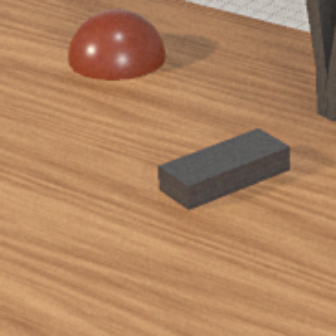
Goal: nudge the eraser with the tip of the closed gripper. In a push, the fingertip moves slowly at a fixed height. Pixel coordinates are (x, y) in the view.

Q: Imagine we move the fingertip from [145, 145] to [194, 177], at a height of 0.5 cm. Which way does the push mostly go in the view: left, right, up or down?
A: right

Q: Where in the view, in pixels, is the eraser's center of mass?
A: [224, 168]

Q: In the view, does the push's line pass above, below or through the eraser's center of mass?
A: Below it

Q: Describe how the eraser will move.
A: It slides, and turns counterclockwise by about 25° (seen from above).
